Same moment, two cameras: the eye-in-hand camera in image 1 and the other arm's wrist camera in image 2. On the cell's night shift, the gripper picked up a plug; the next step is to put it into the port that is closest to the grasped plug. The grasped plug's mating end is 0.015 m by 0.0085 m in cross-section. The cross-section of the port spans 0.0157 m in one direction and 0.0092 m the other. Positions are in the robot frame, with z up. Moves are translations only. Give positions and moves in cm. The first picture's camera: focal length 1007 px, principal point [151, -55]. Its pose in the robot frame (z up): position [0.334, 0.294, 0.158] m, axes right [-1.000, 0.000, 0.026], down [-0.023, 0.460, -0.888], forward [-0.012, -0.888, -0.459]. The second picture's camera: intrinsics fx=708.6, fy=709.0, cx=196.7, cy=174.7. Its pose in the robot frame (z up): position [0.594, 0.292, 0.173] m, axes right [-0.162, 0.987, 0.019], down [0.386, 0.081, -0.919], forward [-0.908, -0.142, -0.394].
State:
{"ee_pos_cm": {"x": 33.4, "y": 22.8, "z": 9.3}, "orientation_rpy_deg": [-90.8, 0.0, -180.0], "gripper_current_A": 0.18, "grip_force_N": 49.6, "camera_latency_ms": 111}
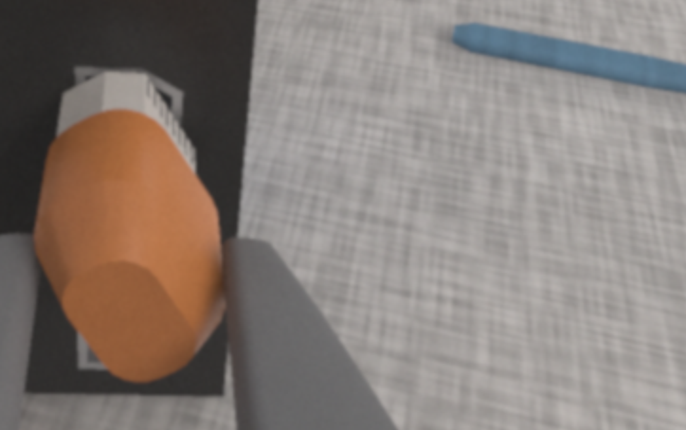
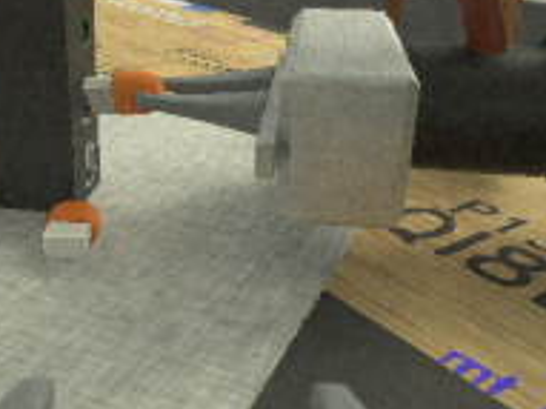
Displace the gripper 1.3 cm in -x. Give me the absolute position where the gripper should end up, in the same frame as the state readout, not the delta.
{"x": 32.1, "y": 22.8, "z": 9.3}
